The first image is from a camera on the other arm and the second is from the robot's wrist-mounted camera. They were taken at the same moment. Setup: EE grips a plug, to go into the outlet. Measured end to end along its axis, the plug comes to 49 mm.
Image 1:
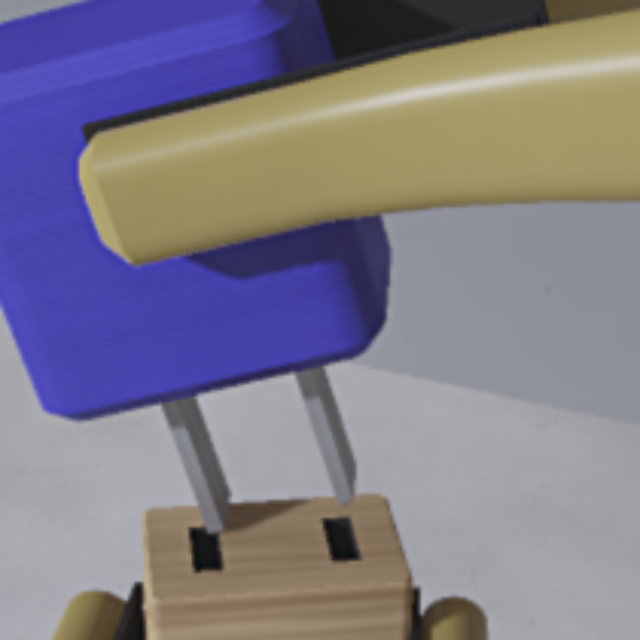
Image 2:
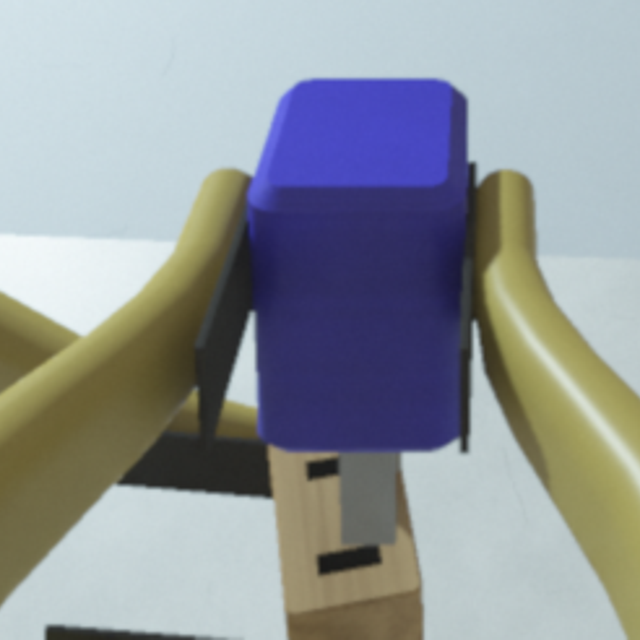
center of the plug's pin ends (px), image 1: [284, 502]
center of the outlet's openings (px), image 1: [274, 543]
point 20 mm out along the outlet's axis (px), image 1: [275, 352]
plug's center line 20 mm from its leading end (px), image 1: [221, 319]
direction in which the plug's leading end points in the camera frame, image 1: [0.26, 0.89, 0.38]
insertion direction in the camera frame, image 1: [-0.04, 0.92, 0.39]
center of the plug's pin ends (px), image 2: [373, 505]
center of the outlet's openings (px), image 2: [342, 511]
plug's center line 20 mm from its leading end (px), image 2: [370, 359]
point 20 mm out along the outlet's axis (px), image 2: [335, 404]
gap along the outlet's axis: 2.2 mm
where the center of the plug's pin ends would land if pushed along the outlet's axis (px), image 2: [373, 516]
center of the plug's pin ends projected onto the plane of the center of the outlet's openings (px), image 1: [284, 522]
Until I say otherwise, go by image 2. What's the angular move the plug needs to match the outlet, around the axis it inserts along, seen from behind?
11.7 degrees counterclockwise
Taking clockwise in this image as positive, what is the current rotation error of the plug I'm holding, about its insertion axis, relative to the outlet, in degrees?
+11.7°
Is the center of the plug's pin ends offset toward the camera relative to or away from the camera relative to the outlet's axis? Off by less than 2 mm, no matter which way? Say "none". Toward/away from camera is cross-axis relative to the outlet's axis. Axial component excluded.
none
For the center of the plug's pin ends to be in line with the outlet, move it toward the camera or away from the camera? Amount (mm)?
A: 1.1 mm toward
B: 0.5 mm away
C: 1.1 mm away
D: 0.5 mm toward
C
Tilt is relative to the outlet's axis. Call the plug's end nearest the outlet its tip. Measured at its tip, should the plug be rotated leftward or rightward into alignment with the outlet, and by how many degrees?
Rightward, 1.7°
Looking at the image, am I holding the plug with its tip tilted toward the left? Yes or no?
Yes
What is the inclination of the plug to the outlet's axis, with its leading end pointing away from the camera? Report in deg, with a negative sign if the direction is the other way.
-17.2
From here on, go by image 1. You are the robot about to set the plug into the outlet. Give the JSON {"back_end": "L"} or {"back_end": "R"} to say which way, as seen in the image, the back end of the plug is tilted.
{"back_end": "L"}
